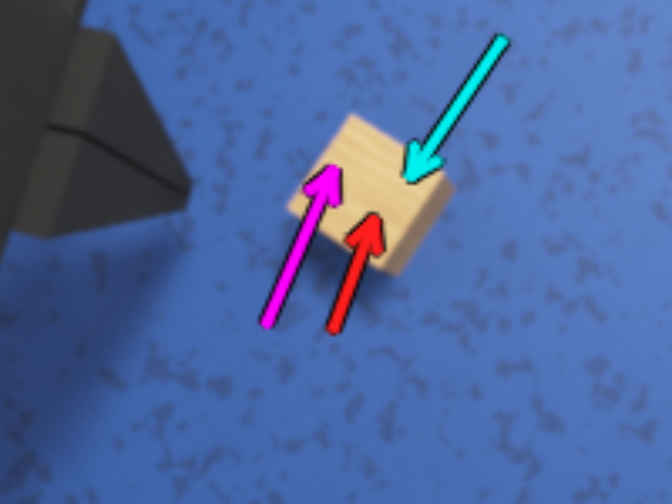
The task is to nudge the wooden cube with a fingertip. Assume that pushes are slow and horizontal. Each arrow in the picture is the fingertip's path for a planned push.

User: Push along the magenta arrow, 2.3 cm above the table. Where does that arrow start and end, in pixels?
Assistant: From (267, 322) to (332, 171)

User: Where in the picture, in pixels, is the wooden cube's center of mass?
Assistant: (375, 198)

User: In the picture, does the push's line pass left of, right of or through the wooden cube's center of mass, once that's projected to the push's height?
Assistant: Left of it

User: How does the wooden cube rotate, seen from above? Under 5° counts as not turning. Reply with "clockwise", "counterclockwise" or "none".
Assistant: clockwise
